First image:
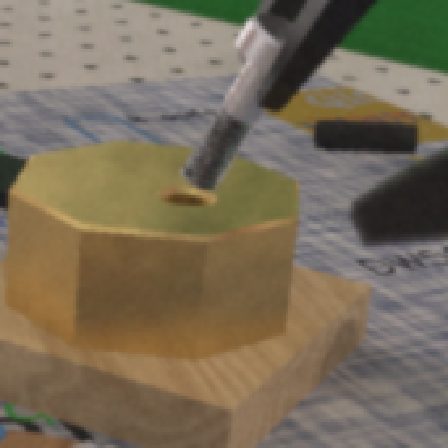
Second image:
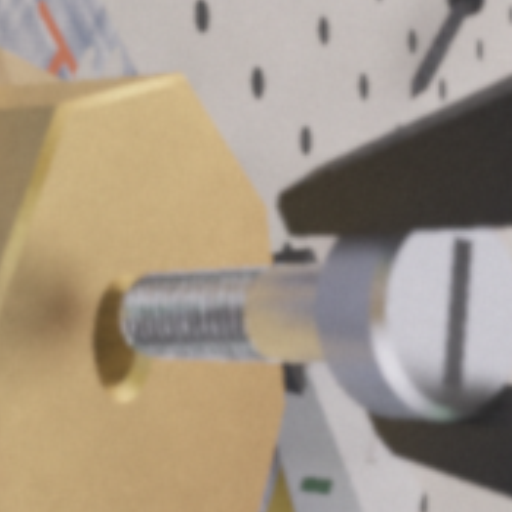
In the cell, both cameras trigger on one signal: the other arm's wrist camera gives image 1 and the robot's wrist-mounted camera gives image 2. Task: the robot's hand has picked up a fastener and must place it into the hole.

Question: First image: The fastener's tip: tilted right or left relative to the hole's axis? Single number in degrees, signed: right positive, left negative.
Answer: -24
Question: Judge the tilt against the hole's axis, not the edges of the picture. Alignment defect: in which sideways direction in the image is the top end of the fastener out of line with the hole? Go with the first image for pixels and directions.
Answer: Right
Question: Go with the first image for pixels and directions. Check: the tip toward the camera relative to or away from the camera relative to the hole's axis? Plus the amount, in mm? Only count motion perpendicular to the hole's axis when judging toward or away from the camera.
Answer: 3 mm toward
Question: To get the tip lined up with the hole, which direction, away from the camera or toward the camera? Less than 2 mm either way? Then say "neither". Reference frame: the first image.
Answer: Away
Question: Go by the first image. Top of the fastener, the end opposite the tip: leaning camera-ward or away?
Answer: Camera-ward
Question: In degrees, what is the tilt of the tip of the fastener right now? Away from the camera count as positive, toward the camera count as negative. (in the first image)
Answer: +10°
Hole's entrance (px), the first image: (186, 196)
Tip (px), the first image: (197, 180)
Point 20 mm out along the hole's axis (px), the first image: (194, 101)
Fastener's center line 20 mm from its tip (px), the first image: (247, 101)
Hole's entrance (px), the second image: (125, 338)
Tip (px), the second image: (153, 315)
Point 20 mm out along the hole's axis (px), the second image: (326, 346)
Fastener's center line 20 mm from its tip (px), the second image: (303, 313)
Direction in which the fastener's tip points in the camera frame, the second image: [-0.50, 0.05, 0.87]
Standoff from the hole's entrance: 4 mm
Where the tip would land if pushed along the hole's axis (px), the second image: (110, 313)
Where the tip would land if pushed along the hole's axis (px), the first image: (195, 201)
